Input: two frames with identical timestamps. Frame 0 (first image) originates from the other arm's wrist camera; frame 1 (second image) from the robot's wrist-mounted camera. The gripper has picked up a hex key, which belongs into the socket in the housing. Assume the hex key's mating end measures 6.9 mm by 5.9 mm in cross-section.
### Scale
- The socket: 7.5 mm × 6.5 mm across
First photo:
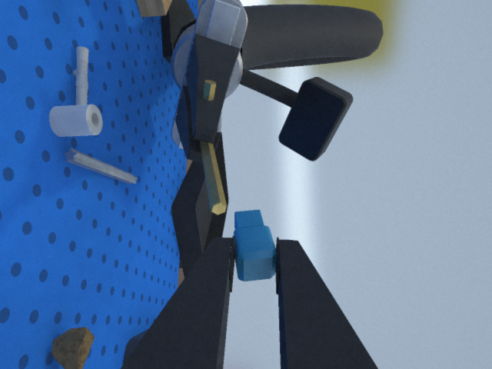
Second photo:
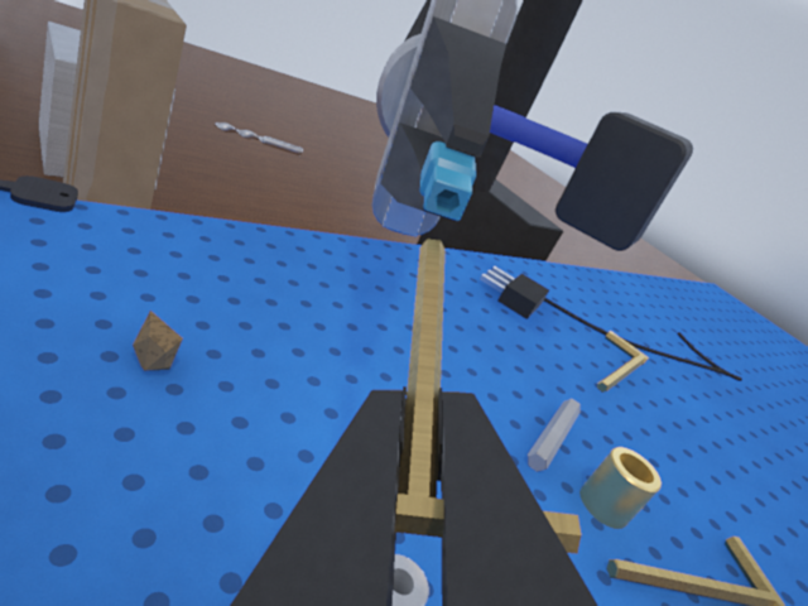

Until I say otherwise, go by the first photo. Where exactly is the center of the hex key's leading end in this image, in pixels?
(218, 209)
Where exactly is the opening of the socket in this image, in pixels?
(247, 220)
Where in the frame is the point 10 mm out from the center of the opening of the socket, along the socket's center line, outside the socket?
(243, 204)
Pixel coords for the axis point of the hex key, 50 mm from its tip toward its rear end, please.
(207, 148)
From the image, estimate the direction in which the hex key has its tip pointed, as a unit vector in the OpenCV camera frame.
[0.19, 0.57, -0.80]
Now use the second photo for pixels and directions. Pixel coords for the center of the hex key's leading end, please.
(432, 248)
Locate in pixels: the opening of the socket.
(447, 201)
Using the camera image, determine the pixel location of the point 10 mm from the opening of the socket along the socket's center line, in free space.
(447, 219)
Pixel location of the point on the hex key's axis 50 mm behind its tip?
(423, 391)
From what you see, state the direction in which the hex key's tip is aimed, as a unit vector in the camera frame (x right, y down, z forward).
[0.08, -0.66, 0.75]
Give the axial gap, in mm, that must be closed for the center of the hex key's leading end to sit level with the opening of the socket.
9.0 mm
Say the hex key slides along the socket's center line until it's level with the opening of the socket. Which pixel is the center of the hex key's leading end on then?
(433, 230)
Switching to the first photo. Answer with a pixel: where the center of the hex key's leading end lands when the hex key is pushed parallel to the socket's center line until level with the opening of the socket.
(220, 223)
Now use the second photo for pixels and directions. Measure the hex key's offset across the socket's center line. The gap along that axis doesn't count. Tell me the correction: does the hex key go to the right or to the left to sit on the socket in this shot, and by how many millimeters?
To the right, 3.6 millimeters
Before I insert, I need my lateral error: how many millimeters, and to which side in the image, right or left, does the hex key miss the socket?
3.6 mm, left
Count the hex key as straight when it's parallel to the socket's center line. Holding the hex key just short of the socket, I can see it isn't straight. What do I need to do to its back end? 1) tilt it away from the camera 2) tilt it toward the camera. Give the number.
2
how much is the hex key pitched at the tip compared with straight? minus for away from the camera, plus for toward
+3°
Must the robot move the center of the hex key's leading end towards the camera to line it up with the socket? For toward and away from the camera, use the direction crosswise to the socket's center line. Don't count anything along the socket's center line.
yes
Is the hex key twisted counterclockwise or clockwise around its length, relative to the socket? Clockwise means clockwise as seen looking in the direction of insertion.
counterclockwise
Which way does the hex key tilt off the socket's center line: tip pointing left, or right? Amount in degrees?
right, 1°
